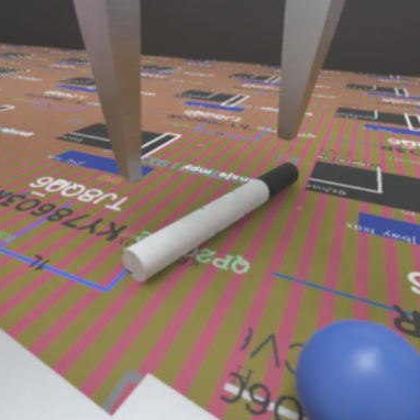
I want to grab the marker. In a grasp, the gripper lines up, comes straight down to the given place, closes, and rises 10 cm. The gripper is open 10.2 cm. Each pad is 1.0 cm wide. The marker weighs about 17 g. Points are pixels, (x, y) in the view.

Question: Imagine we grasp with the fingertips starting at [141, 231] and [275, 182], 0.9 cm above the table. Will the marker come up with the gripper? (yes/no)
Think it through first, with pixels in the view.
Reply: Way in: a finger hits the marker at [279, 169].
Answer: no
